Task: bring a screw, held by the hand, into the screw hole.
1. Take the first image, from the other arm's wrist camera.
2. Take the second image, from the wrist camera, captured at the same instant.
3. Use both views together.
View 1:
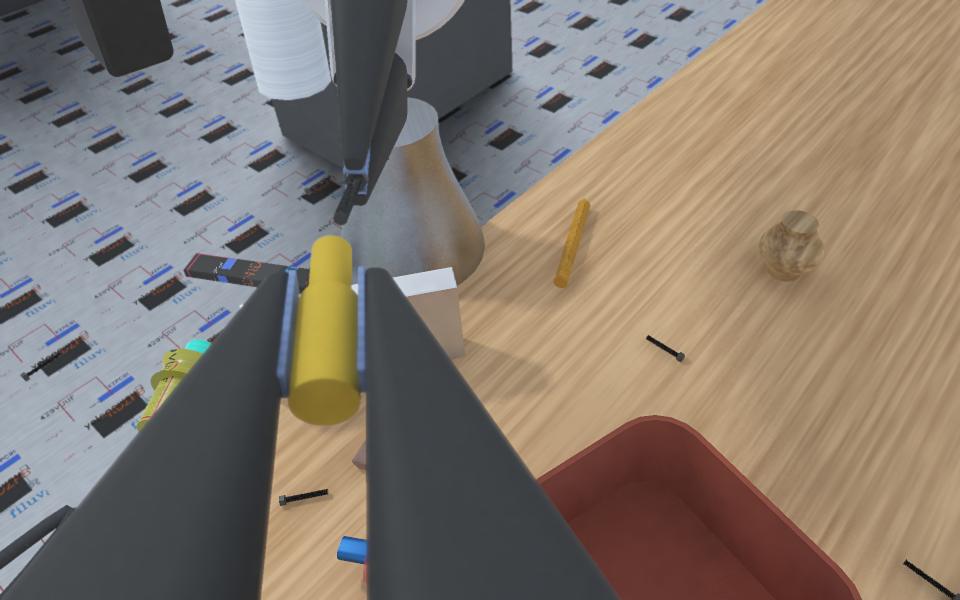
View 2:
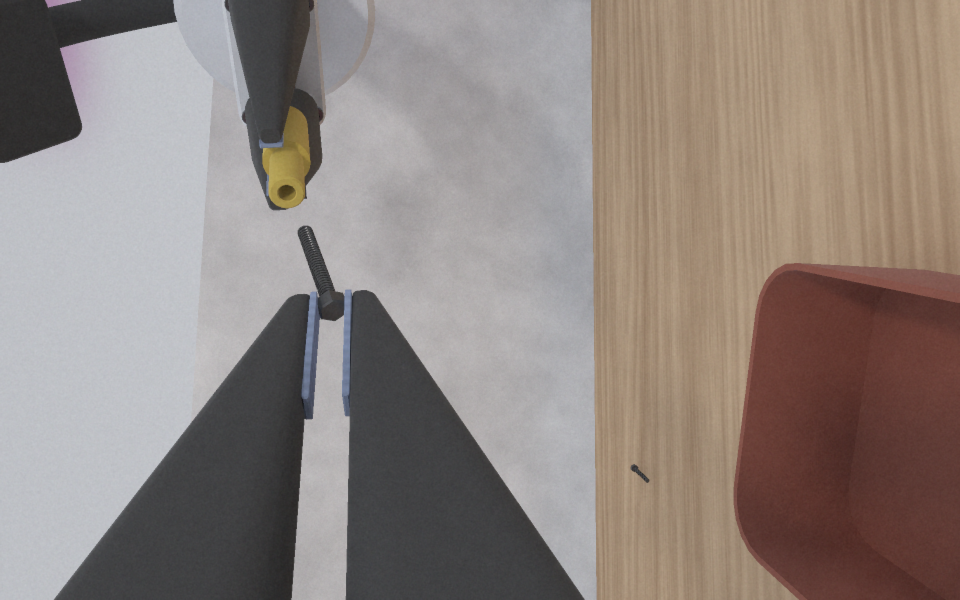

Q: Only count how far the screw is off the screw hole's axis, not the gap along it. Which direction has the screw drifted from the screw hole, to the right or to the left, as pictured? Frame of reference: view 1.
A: It has drifted to the right.

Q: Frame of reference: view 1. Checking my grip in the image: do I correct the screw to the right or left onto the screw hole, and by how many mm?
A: Left, 1.3 mm

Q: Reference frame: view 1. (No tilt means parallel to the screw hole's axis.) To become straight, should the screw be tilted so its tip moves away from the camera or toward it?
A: It should be tilted so its tip moves away from the camera.

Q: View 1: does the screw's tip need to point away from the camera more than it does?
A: yes

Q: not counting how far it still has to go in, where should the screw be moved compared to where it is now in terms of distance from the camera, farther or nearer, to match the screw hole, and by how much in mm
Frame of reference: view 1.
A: nearer, 3.0 mm

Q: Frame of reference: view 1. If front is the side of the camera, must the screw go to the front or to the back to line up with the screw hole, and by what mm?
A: To the front, 3.0 mm.

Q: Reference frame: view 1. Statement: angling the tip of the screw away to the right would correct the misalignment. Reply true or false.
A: true

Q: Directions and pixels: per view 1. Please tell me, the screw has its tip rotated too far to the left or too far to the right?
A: Too far to the left.
